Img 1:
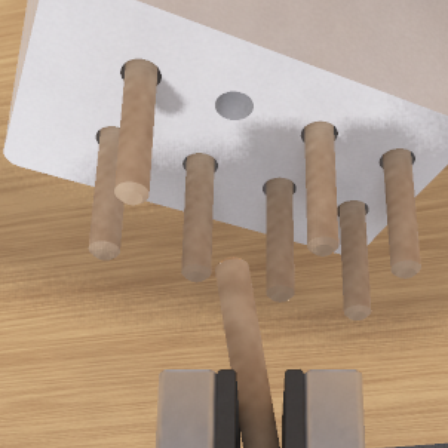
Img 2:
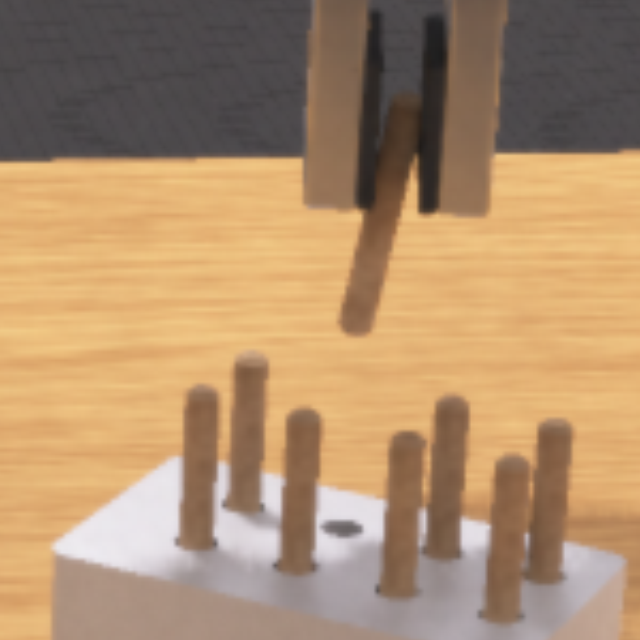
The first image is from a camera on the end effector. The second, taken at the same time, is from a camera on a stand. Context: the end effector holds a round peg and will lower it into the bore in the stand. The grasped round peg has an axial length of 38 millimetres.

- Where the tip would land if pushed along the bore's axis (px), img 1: (234, 105)
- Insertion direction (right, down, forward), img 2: [-0.06, 0.91, 0.42]
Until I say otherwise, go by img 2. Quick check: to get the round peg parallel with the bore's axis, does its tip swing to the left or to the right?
Right
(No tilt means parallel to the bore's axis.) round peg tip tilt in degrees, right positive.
-9
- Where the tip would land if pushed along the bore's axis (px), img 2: (341, 527)
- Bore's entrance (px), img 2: (341, 528)
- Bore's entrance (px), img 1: (234, 106)
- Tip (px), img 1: (231, 262)
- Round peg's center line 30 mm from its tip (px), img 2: (398, 145)
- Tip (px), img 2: (353, 331)
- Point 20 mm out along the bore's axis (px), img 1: (232, 202)
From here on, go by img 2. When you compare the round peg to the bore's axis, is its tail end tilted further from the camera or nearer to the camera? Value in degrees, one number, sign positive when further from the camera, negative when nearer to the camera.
-3
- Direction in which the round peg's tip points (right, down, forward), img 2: [-0.22, 0.86, 0.47]
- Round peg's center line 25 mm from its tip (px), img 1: (256, 414)
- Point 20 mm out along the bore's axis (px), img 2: (349, 404)
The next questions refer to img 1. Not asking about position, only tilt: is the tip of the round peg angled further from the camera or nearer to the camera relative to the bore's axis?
Nearer
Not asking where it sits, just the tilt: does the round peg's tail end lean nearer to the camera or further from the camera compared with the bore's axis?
Further
